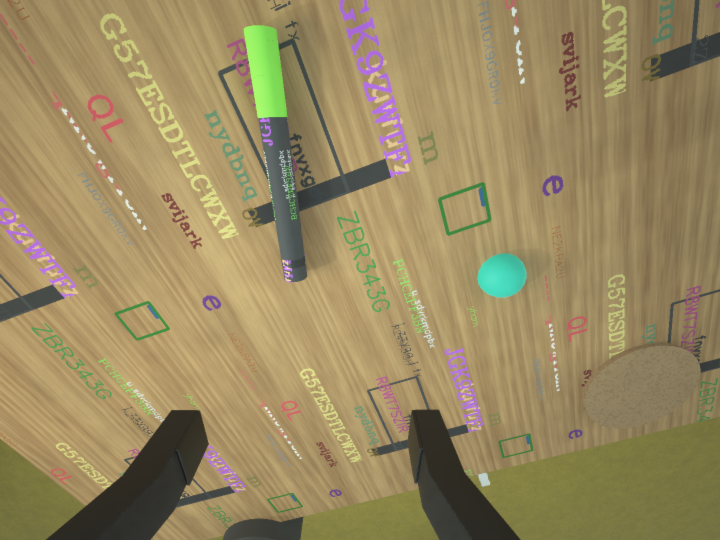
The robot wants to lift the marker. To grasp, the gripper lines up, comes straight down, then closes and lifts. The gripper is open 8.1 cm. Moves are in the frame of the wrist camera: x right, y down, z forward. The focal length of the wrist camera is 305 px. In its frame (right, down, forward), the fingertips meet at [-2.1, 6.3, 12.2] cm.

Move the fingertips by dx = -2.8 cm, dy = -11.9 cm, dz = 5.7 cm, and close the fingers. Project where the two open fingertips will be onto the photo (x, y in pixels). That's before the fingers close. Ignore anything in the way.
[206, 171] and [345, 174]

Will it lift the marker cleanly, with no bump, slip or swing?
No

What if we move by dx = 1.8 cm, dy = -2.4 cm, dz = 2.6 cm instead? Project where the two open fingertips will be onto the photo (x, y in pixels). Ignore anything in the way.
[270, 348] and [438, 349]

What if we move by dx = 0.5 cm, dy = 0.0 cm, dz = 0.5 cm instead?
[221, 421] and [418, 420]

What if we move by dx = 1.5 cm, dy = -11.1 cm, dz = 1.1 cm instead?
[252, 155] and [439, 160]

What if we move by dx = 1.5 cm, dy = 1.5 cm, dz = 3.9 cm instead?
[270, 416] and [425, 416]
